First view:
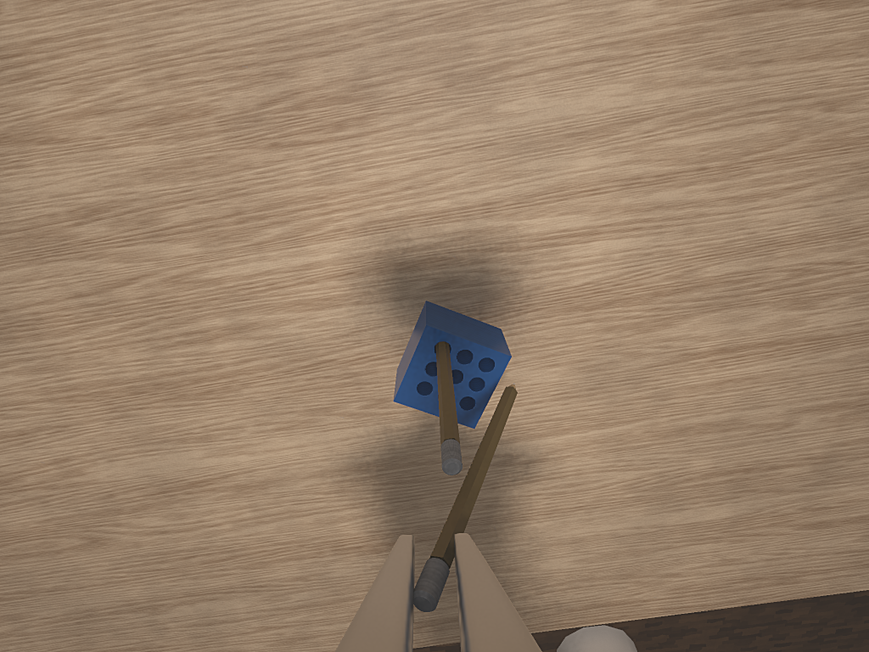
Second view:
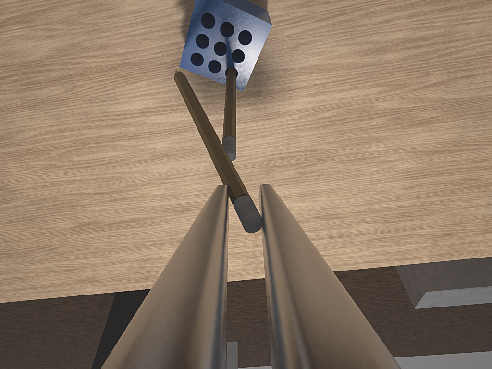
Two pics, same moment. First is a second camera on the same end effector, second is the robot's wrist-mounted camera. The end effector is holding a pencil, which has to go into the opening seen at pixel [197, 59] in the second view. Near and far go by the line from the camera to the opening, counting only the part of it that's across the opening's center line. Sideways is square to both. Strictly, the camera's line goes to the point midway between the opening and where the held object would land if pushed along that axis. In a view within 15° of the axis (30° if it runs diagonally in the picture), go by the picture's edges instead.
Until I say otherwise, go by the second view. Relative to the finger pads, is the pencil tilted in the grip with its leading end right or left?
Left
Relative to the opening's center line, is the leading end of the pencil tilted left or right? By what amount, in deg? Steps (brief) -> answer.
Leading end at (176, 70)
50 mm back along its center line: (195, 108)
If it were straight, that would be at (160, 109)
The difference has a component of 32.6 px right
At about 2.02 px/mm, that's 32.6 / 2.02 = 16.1 mm
Its rear end leans asin(16.1 / 50) = 19° that way, so its leading end points left
Answer: Left, 19°
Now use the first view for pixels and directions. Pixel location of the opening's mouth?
(486, 365)
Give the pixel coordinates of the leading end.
(514, 383)
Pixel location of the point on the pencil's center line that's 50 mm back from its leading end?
(491, 437)
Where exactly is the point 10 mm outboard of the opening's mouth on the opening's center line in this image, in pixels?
(488, 374)
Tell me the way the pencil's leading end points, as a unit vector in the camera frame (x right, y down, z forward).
[0.33, -0.33, 0.89]
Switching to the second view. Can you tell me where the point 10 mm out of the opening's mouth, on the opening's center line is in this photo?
(195, 65)
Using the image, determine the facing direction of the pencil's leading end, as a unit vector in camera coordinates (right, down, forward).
[-0.37, -0.67, 0.64]
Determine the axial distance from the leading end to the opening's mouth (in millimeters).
20.1 mm
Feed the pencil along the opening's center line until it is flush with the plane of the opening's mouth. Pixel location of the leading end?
(180, 59)
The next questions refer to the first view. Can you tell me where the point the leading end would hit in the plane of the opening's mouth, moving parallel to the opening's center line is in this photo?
(507, 365)
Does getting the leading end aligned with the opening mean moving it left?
Yes
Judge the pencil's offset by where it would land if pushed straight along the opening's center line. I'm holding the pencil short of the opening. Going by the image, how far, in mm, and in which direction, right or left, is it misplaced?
10.7 mm, right
